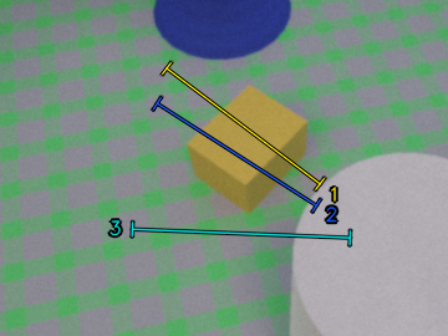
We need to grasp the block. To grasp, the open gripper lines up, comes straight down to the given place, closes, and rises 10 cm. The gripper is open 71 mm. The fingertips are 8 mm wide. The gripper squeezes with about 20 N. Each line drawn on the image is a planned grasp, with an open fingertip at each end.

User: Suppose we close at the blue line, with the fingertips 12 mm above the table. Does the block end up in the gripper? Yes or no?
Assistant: Yes
